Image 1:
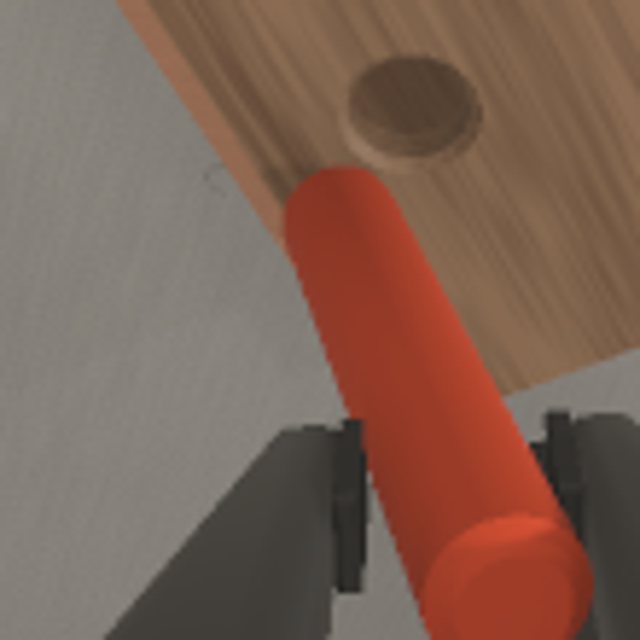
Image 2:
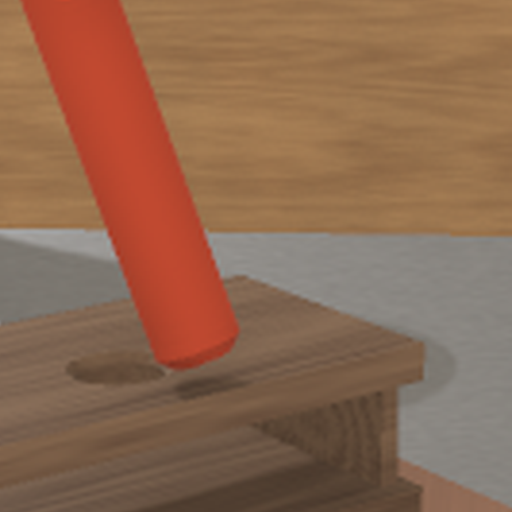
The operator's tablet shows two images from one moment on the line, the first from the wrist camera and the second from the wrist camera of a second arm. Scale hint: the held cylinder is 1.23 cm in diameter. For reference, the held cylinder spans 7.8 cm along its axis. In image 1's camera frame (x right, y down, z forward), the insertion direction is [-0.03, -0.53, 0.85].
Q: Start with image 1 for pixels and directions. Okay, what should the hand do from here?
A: Swing the held cylinder's rear end 10 degrees left and 18 degrees farther from the camera, pivoting on its tip. Shift the held cylinder 7.5 mm right and 11.0 mm closer to the camera. Then slide it straight in.
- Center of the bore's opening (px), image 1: [409, 115]
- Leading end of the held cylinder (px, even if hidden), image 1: [336, 214]
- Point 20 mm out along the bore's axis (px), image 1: [411, 235]
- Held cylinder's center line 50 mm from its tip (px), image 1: [431, 424]
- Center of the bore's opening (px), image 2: [119, 367]
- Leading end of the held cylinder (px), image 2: [203, 359]
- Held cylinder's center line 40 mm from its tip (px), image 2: [97, 73]
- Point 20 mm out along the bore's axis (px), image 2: [112, 226]
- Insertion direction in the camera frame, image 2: [0.01, 0.90, 0.43]
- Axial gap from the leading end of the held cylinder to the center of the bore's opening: 2.9 mm
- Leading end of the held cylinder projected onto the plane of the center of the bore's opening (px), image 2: [203, 379]
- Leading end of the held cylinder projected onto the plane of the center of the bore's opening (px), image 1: [337, 197]
